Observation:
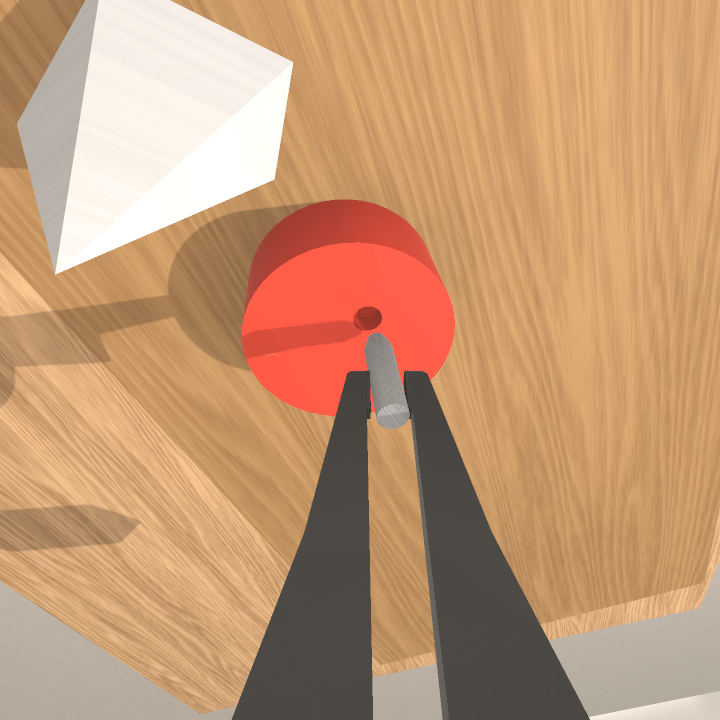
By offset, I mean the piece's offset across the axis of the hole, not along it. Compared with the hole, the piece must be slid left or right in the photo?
Left
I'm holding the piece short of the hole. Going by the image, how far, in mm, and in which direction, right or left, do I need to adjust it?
1 mm, left
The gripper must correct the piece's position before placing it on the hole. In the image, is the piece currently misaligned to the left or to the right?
To the right
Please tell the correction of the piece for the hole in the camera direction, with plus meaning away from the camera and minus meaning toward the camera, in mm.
-4 mm
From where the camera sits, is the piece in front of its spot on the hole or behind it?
behind
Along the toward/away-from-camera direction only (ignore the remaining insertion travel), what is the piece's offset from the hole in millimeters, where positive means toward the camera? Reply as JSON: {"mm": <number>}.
{"mm": -4}
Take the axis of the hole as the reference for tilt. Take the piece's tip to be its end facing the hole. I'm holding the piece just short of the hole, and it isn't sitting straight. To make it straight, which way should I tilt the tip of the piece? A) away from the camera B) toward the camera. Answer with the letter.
B
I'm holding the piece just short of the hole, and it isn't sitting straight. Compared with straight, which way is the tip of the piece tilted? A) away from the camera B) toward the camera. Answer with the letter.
A
